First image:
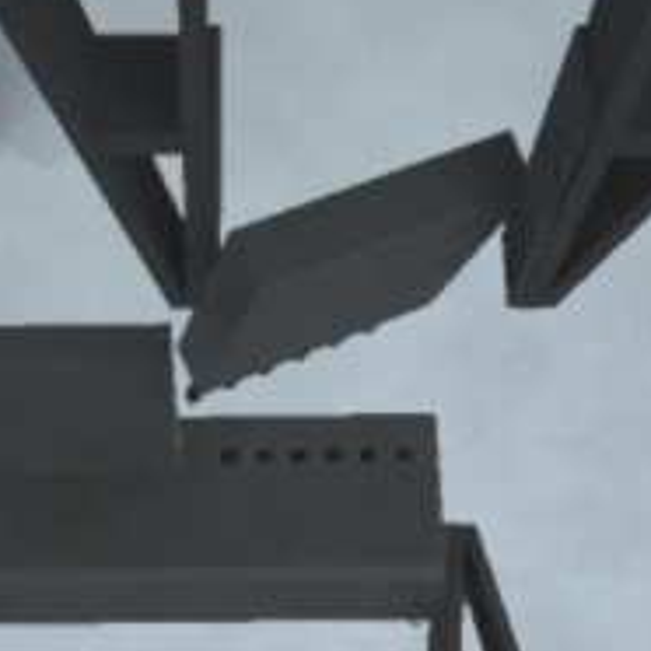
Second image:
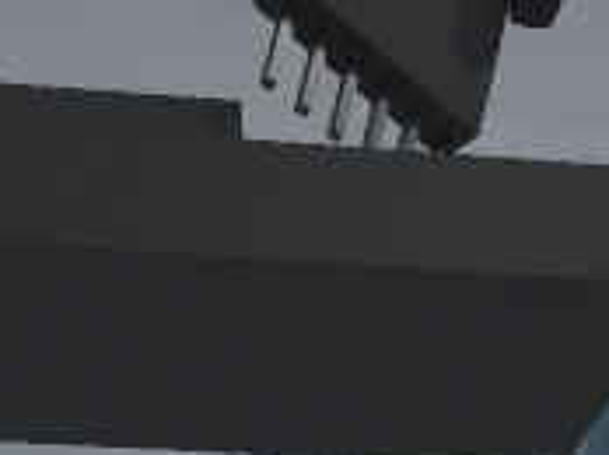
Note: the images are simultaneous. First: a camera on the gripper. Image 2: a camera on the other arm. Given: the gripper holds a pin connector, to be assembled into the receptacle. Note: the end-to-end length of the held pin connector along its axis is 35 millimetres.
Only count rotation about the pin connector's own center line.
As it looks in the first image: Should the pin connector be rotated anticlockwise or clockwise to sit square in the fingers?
clockwise
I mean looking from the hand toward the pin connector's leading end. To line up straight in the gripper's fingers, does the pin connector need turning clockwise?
yes
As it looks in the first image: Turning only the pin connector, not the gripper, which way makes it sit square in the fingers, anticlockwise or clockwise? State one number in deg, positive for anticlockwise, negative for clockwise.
-26
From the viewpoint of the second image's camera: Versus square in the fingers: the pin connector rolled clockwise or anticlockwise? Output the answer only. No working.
clockwise
